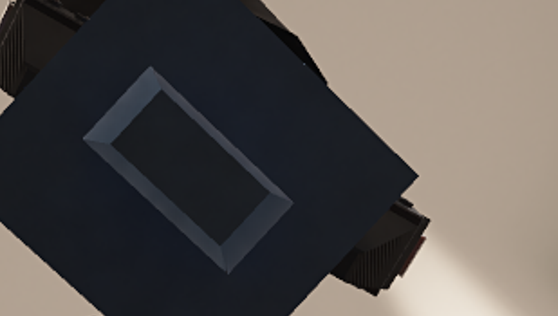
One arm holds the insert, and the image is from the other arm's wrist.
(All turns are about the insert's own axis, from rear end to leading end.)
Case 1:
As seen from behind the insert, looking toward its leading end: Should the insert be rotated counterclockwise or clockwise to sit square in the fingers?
clockwise
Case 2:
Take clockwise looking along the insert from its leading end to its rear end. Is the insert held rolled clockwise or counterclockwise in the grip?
clockwise
